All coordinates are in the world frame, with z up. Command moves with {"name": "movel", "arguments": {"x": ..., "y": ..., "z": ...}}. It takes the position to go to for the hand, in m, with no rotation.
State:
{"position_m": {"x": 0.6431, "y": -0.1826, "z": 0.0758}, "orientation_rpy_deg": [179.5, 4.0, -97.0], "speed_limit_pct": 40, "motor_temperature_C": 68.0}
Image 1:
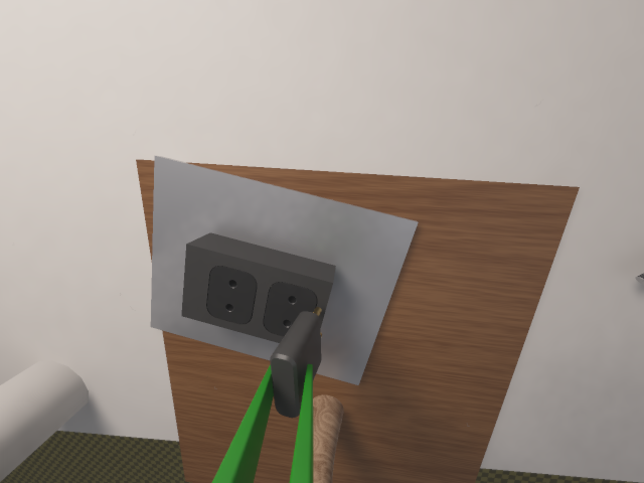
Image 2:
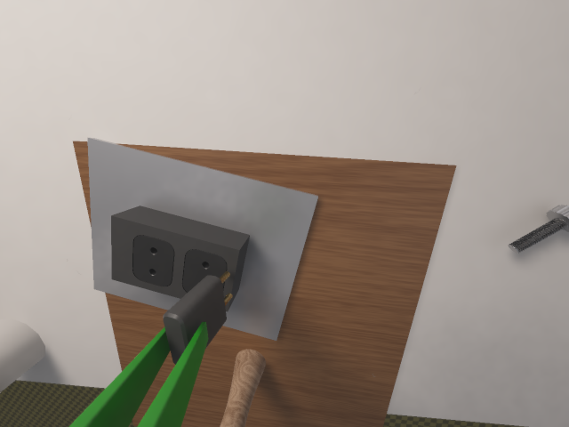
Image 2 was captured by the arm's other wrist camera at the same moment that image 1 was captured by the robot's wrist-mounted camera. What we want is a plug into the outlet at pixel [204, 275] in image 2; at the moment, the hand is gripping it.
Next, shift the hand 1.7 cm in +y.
{"name": "movel", "arguments": {"x": 0.6431, "y": -0.1656, "z": 0.0758}}

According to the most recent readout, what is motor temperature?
68.0 C

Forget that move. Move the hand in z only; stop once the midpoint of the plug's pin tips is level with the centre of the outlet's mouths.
{"name": "movel", "arguments": {"x": 0.6431, "y": -0.1826, "z": 0.0734}}
